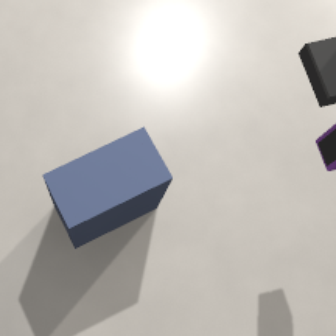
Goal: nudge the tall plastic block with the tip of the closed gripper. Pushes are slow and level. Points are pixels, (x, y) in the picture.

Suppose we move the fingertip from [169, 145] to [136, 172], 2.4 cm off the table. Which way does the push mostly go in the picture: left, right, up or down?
left

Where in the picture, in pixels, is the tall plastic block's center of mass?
[106, 193]

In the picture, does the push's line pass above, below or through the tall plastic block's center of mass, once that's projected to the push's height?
Through it

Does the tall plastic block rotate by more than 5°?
No
